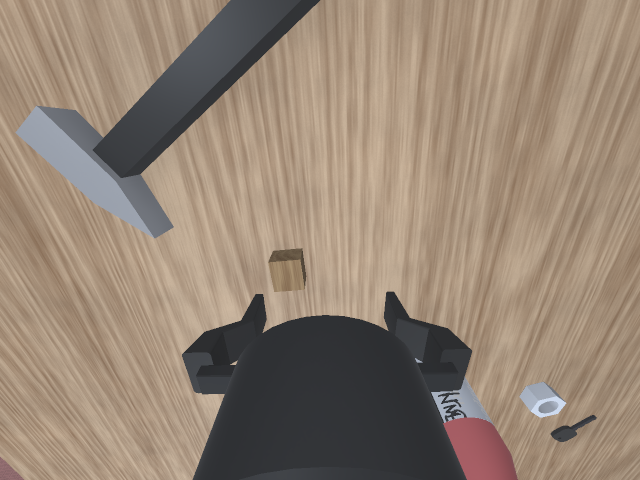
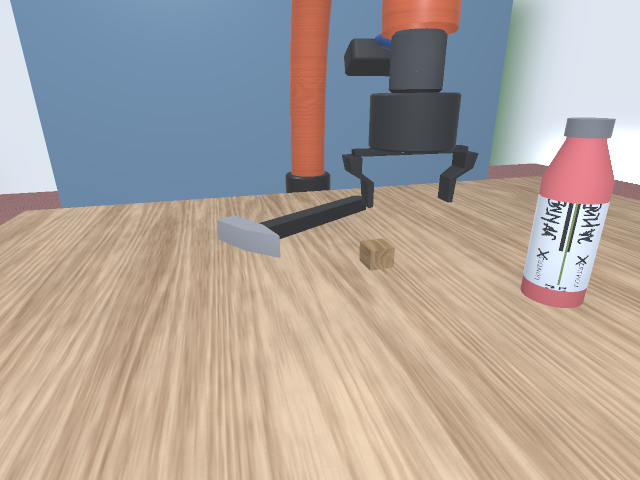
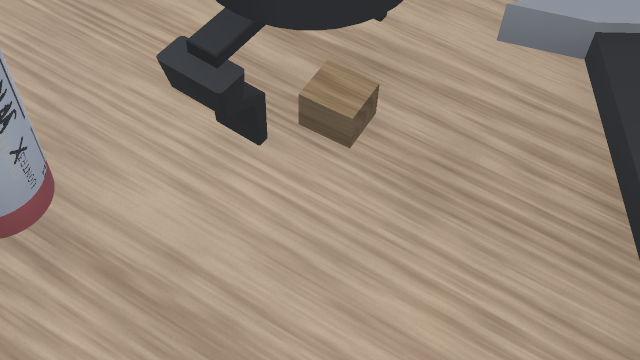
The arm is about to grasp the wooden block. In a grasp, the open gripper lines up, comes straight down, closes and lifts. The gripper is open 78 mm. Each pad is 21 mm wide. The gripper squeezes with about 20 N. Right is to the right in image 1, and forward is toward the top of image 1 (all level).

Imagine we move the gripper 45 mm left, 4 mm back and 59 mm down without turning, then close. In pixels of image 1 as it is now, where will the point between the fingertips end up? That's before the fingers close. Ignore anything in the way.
(273, 266)

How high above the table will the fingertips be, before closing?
4 mm

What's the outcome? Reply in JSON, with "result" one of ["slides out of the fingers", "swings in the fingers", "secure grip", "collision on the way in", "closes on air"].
{"result": "secure grip"}

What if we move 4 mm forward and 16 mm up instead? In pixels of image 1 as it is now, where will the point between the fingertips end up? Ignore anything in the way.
(325, 319)

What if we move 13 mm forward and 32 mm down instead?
(324, 264)

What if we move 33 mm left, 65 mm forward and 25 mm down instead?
(273, 199)

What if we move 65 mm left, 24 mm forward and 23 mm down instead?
(232, 256)

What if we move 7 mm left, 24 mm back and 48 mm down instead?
(315, 293)

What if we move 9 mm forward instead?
(324, 294)

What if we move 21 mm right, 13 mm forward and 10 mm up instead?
(360, 299)
